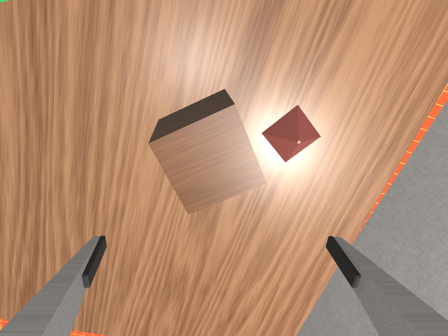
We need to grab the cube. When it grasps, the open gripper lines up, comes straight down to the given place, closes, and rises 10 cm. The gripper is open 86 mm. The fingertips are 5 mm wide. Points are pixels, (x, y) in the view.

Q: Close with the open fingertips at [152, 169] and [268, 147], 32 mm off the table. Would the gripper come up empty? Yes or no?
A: No
